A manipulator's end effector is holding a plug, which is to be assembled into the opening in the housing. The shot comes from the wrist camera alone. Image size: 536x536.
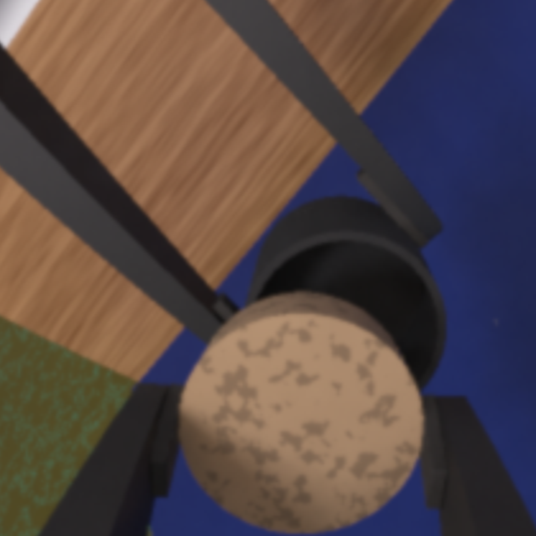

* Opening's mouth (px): [344, 331]
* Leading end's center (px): [303, 362]
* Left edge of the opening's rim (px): [250, 333]
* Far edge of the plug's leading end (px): [305, 429]
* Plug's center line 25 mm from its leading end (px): [301, 418]
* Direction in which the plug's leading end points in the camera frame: [0.04, -0.05, 1.00]
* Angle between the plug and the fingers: 12 degrees
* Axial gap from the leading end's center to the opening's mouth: 7 mm
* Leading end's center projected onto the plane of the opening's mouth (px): [304, 349]

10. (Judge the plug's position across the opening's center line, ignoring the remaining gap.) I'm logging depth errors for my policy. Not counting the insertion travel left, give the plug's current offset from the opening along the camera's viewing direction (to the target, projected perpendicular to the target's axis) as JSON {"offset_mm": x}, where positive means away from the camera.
{"offset_mm": 3}

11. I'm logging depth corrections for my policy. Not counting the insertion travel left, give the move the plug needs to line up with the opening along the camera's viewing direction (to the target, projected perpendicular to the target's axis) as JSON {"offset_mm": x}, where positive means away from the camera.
{"offset_mm": -3}

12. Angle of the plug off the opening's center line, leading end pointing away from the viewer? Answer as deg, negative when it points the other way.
0
